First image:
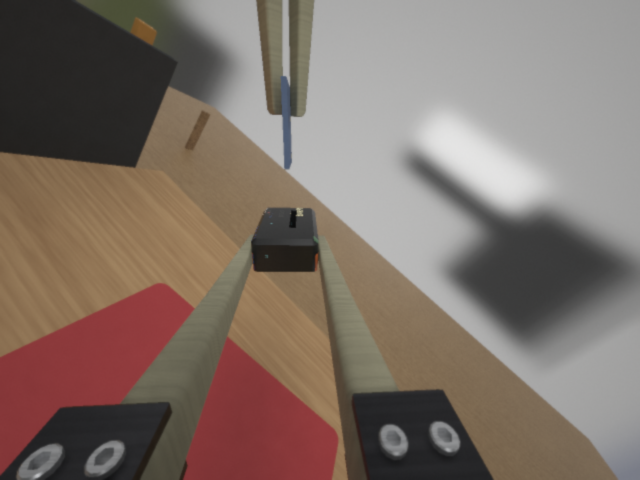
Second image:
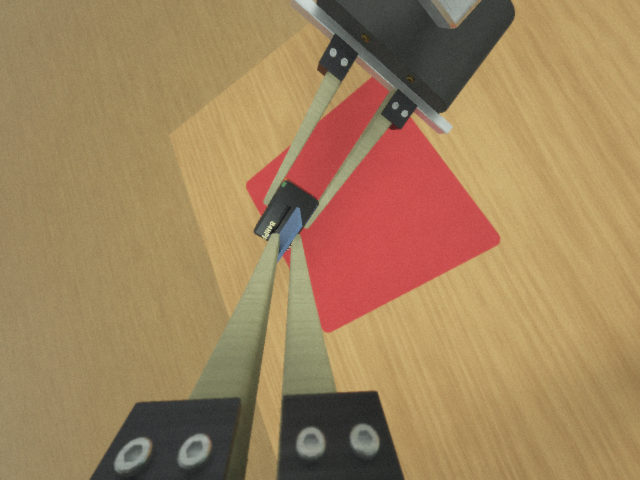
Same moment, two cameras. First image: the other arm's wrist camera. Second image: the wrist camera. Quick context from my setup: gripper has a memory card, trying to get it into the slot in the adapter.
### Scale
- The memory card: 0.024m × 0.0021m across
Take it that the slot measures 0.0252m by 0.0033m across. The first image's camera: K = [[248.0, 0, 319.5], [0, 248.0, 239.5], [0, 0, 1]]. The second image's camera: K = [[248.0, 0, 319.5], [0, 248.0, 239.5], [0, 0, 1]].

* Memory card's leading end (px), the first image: (288, 165)
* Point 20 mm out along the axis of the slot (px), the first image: (293, 180)
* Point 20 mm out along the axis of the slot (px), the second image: (278, 228)
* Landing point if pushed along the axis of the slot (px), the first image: (289, 224)
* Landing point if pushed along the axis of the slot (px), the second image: (287, 212)

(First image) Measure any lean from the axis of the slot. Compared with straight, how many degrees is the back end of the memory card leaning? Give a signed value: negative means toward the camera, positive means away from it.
+2°
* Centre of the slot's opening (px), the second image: (279, 220)
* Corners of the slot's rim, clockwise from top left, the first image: (291, 210), (297, 210), (295, 227), (288, 227)
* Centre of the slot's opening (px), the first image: (293, 218)
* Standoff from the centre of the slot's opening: 28 mm

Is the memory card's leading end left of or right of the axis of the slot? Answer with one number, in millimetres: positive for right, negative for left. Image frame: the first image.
-2

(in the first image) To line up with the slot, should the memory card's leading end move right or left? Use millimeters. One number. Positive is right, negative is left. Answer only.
2

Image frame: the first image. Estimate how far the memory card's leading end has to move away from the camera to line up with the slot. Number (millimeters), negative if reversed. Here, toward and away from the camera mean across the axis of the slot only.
8

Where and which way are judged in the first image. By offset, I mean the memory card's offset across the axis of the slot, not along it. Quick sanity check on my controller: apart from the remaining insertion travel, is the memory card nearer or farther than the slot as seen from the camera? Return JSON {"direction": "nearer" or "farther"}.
{"direction": "nearer"}

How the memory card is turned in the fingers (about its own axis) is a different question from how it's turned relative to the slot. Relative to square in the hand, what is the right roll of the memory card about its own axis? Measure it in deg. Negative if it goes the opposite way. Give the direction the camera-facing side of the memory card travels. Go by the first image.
-32
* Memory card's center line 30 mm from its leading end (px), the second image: (287, 243)
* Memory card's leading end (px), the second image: (287, 223)
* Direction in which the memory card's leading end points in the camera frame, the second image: [-0.11, -0.38, 0.92]
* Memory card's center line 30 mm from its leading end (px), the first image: (286, 87)

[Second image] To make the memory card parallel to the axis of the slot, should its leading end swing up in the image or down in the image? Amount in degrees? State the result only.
Down, 3°

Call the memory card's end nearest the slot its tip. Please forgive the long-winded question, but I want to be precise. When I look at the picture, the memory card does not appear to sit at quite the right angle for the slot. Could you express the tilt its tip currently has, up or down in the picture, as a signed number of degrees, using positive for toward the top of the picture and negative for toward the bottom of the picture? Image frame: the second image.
+3°

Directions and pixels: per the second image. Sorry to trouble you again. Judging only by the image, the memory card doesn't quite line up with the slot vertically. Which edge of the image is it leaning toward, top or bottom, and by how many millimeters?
Top, 6 mm
